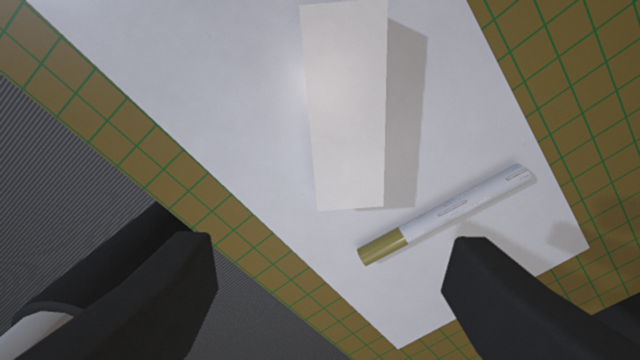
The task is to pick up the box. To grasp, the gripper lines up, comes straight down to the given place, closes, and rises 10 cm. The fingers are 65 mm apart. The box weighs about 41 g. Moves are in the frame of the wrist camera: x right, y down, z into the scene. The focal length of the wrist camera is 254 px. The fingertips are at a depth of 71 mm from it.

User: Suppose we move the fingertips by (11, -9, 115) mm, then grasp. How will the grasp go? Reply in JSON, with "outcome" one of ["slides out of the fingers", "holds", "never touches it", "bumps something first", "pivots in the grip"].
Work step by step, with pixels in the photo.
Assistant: Open fingertips: (295, 199) and (384, 201)
Their height above the table: 18 mm
Way in: clear.
The fingers overlap it by 12 mm from their tips.
Width at the pads: 45 mm
Once gripped, the pads press on it head-on.
Weight: about 41 g
Center of mass: (344, 116), 57 mm horizontally from the middle of where it's gripped
The pads can hold that.
Answer: {"outcome": "holds"}

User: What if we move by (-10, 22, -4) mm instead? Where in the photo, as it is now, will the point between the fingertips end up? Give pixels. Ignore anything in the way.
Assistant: (296, 354)

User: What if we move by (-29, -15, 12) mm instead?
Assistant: (242, 206)

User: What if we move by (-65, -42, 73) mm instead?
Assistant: (210, 148)

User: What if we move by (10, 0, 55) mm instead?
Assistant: (346, 228)

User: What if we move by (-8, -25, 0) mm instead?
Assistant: (302, 176)

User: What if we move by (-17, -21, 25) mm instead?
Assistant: (284, 186)

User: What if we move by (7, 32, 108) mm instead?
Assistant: (335, 258)
